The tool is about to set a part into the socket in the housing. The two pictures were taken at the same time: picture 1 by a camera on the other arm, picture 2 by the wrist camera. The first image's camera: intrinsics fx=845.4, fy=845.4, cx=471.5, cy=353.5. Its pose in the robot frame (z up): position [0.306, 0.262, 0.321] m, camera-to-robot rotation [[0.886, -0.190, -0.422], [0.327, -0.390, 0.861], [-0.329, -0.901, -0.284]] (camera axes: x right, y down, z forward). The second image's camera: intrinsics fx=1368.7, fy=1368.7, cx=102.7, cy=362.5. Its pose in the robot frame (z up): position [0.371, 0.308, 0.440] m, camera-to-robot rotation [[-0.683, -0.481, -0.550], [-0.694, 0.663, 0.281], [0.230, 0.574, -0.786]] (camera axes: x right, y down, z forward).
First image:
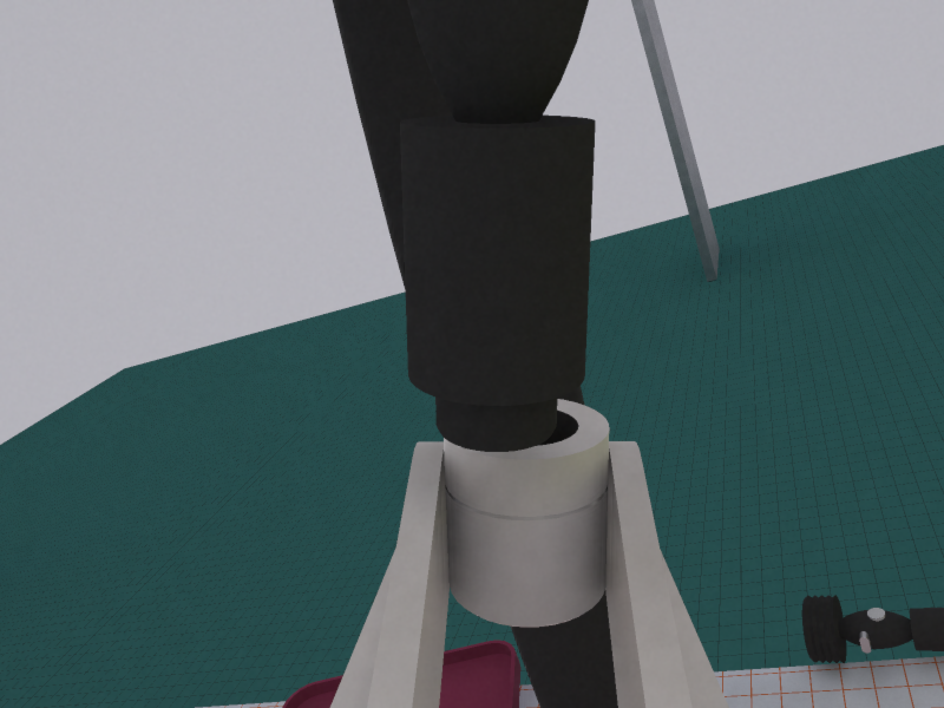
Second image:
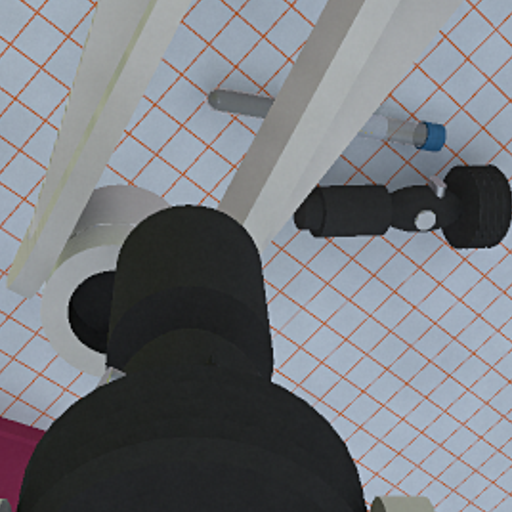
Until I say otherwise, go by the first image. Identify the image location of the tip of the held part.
(496, 427)
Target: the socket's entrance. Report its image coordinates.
(525, 425)
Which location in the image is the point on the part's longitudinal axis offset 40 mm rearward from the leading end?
(497, 52)
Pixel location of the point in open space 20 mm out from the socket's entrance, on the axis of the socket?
(524, 277)
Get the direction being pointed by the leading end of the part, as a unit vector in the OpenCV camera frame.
[0.01, 0.94, 0.33]
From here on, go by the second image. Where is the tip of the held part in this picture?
(188, 255)
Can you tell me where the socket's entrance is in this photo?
(115, 313)
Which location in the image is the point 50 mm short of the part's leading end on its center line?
(189, 432)
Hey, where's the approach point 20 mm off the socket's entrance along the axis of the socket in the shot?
(109, 380)
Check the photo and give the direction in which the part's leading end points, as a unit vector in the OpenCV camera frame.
[0.05, -0.45, 0.89]
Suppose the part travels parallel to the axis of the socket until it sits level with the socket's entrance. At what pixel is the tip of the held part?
(188, 236)
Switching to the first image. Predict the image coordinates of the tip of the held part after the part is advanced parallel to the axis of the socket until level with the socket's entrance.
(497, 477)
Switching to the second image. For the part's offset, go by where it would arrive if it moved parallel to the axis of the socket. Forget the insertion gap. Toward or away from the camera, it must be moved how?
Away from the camera
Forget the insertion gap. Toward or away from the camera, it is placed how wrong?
Too much toward the camera
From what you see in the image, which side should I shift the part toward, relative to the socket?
The left
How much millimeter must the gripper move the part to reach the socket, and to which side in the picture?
10.1 mm to the left
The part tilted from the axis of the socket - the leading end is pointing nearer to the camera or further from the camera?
Further
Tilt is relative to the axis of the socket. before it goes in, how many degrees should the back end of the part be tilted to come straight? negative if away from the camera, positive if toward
-2°
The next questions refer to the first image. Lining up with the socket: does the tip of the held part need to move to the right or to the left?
Right
